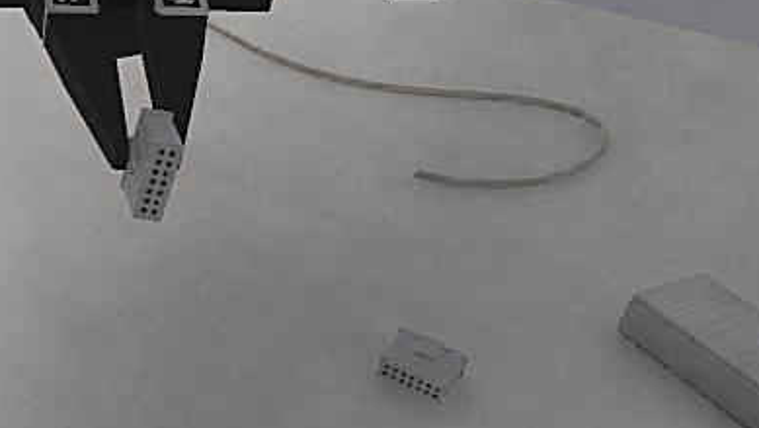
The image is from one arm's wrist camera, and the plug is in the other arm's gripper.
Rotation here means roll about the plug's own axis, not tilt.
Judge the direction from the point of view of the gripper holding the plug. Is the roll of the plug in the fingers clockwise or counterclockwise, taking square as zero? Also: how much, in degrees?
counterclockwise, 10°
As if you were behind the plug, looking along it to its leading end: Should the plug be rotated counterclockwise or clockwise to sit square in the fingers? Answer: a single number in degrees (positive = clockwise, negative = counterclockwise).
10
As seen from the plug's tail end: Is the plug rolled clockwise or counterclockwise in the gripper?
counterclockwise
